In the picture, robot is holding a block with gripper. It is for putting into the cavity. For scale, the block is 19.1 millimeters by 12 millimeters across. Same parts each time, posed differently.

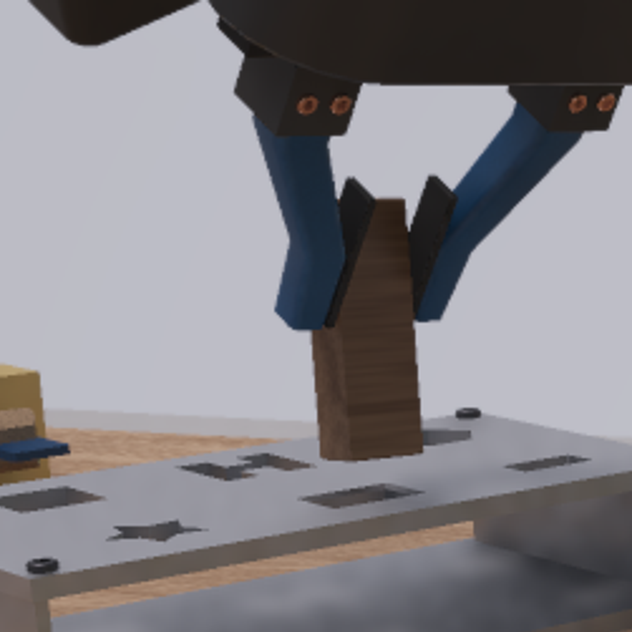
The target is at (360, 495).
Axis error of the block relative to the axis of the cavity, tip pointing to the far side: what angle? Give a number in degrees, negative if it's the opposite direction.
-6
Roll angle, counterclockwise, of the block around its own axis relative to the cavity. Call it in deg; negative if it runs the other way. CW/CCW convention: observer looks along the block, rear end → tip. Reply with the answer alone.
3

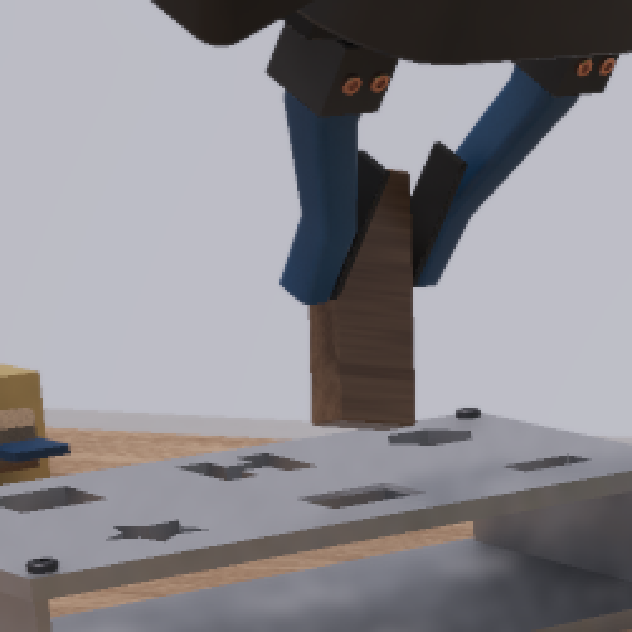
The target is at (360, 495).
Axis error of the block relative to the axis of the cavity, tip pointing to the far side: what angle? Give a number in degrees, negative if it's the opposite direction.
-17
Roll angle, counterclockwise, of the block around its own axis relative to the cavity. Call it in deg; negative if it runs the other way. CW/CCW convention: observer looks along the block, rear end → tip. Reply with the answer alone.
1

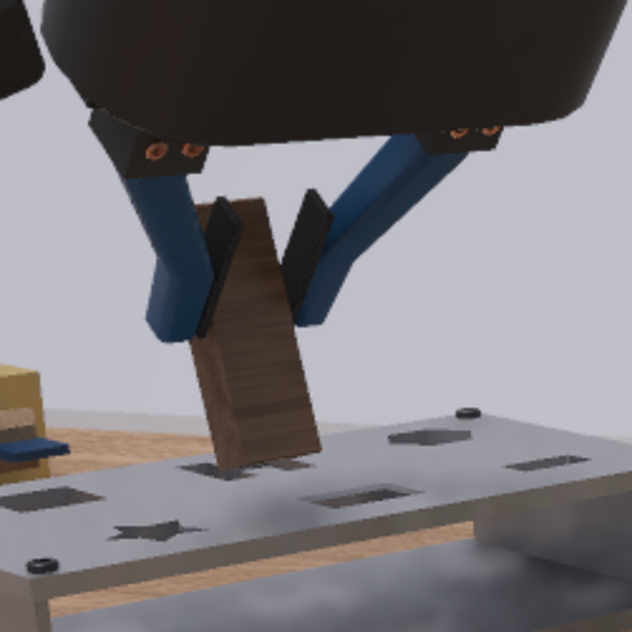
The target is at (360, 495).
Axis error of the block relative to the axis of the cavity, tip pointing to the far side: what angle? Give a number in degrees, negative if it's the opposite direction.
-12
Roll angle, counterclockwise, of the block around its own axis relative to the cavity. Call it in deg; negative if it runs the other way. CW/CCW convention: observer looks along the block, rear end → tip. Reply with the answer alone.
2

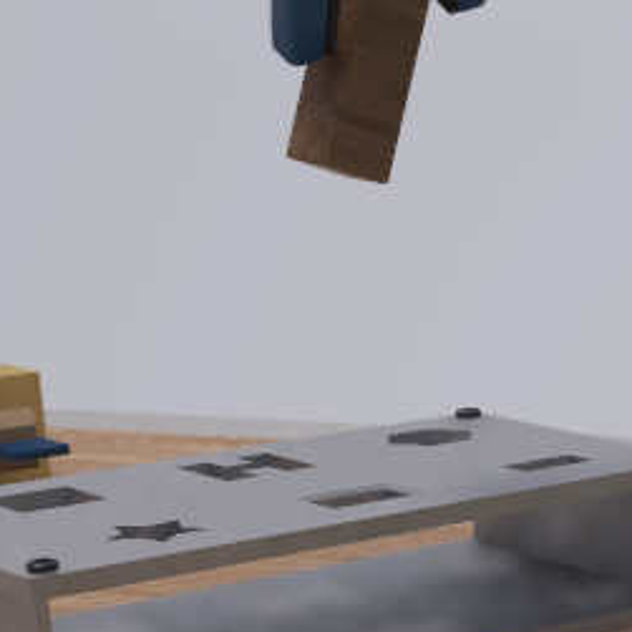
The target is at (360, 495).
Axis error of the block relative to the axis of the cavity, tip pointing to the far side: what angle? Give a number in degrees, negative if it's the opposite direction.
-9
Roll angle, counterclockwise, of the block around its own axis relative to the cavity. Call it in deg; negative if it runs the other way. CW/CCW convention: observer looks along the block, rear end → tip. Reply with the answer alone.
13
